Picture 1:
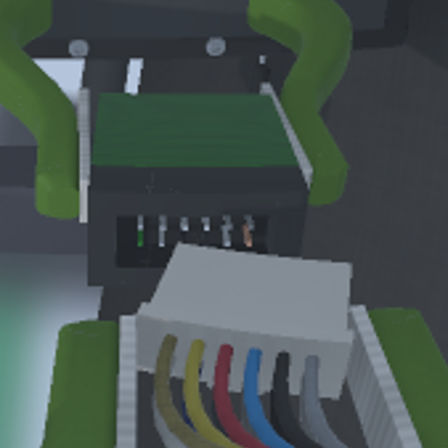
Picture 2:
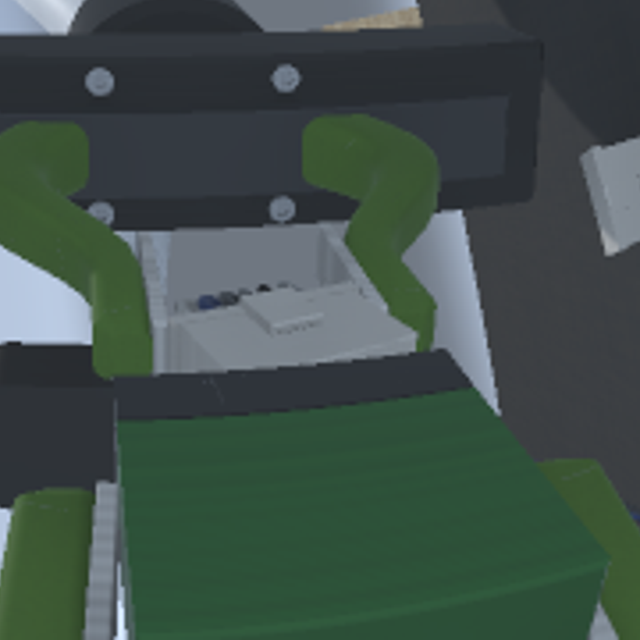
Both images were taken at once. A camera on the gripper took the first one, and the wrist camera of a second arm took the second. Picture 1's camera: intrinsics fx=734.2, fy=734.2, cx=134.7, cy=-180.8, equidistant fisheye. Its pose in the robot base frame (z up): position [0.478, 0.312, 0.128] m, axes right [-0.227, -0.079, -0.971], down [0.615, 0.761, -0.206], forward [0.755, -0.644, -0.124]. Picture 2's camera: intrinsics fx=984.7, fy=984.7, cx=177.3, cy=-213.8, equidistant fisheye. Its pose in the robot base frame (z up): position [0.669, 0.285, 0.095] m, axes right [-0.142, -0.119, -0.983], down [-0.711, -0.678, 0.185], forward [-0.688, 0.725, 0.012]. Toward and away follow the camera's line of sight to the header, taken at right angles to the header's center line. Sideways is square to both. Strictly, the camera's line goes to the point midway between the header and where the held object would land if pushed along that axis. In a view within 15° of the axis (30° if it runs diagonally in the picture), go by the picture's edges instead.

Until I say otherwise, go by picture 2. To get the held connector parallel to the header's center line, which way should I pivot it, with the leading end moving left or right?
left
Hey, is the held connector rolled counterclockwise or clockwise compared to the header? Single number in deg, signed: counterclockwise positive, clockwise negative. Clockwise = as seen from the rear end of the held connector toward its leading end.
0
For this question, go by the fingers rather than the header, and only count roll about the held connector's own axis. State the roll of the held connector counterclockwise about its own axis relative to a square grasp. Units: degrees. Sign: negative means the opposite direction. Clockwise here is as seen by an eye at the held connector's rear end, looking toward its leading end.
0
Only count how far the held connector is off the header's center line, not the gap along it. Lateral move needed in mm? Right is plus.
-6.0 mm
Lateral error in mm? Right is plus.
6.0 mm
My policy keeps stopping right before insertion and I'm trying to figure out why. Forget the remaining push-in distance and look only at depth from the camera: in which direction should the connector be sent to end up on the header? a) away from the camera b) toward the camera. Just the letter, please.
b
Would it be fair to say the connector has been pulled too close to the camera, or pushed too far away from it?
pushed
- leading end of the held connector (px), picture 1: (260, 279)
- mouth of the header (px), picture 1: (196, 243)
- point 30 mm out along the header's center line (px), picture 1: (214, 404)
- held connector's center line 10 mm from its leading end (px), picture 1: (247, 331)
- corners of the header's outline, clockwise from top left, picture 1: (116, 215), (278, 214), (271, 266), (115, 266)
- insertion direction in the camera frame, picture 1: [0.01, -0.06, 1.00]
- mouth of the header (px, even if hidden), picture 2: (280, 442)
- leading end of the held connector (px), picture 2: (329, 393)
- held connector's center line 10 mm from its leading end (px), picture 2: (282, 352)
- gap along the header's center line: 10.8 mm
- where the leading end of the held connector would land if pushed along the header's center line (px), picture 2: (357, 449)
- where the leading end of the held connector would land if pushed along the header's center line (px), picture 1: (249, 231)
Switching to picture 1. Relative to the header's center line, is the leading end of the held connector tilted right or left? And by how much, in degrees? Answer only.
16 degrees right
